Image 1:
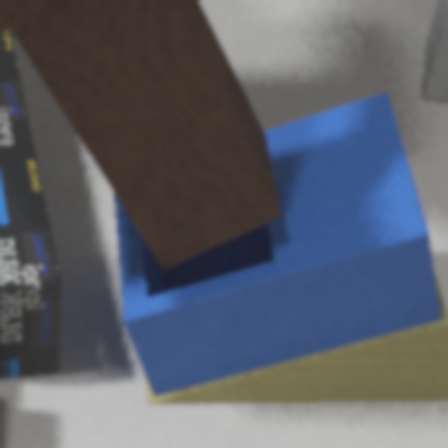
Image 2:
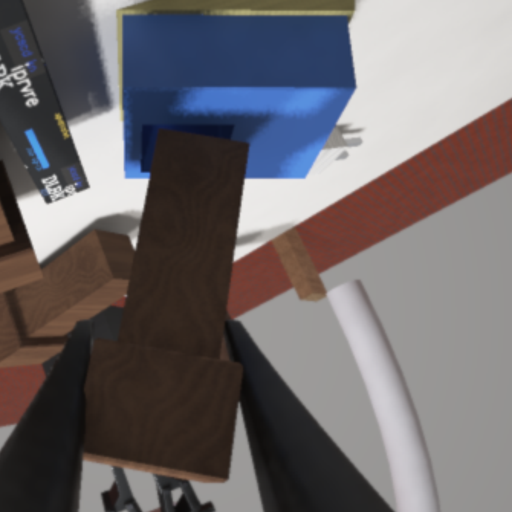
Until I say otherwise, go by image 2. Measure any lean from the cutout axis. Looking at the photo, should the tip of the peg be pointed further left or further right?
It should be pointed further left.
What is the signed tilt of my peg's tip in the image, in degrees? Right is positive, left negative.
10°
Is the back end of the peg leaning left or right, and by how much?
Left, 10°
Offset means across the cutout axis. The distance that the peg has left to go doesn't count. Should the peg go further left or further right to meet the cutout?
left
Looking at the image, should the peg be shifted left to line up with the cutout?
Yes
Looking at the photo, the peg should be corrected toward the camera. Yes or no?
No
